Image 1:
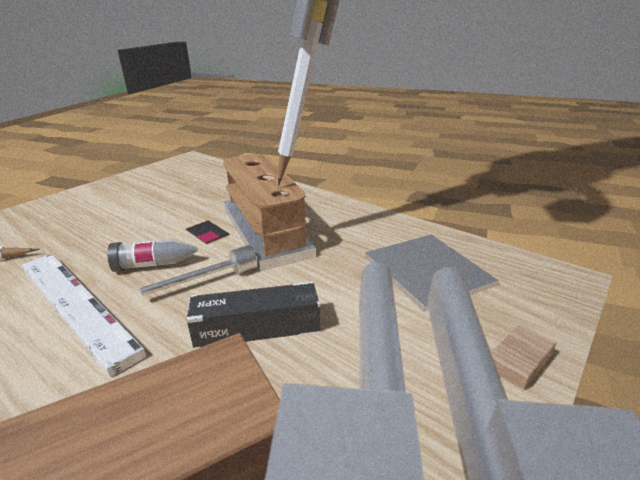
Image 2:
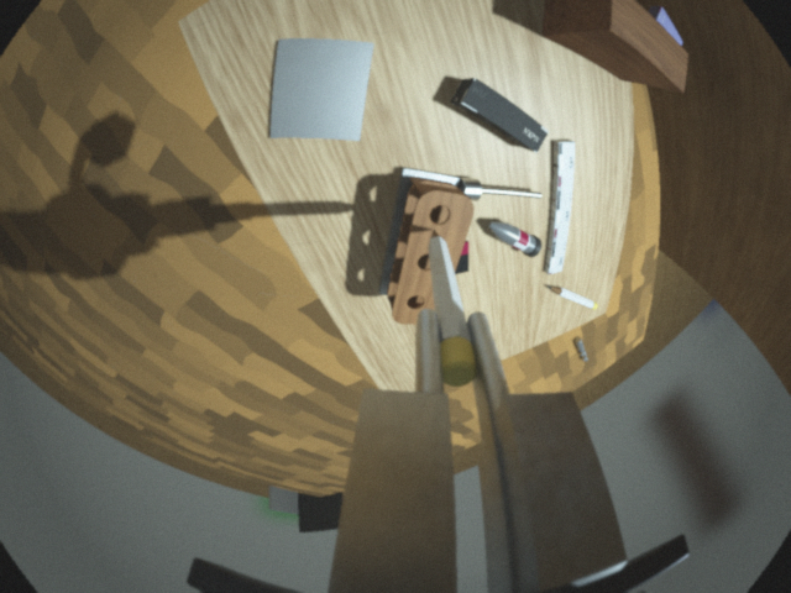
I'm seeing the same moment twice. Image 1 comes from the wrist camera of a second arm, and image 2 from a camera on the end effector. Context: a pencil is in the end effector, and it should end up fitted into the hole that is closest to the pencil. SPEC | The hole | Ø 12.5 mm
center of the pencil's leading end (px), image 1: (278, 185)
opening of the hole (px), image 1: (281, 193)
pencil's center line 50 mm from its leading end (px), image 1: (294, 114)
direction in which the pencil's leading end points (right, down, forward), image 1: [-0.25, 0.85, 0.47]
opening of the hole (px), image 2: (439, 215)
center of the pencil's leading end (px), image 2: (434, 230)
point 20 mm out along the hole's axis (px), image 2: (450, 229)
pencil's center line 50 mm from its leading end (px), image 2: (440, 265)
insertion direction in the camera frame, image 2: [-0.16, -0.62, 0.77]
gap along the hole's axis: 2 mm
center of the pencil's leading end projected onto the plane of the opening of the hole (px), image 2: (433, 229)
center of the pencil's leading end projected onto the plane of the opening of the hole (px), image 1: (278, 187)
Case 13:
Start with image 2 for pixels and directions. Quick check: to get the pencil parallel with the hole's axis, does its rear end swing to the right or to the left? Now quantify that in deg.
right, 13.4 degrees
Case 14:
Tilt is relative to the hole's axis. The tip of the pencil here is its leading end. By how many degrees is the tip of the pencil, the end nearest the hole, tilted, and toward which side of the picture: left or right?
13.4° to the right
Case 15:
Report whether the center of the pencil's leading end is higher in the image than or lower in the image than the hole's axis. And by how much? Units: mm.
lower, 9 mm
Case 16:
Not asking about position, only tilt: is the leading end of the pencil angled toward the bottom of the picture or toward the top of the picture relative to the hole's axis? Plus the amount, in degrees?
down, 6.8 degrees
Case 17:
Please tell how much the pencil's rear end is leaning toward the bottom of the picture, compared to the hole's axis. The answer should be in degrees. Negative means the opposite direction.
-6.8
